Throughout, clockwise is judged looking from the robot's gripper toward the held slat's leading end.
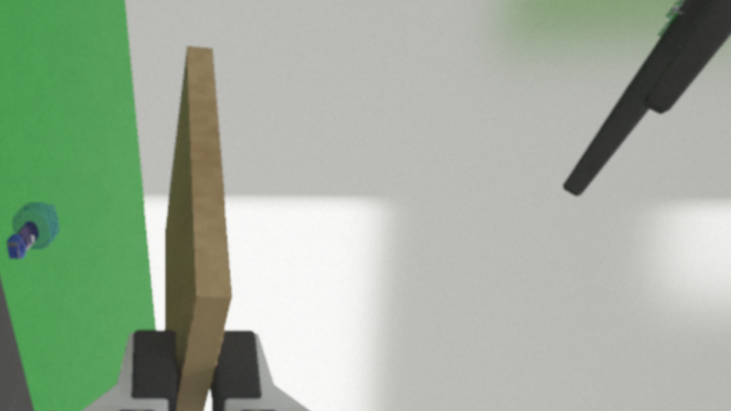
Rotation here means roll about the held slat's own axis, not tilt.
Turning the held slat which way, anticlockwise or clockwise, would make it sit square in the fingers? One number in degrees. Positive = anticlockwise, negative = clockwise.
+5
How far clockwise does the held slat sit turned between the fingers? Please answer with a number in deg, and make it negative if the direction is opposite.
+5
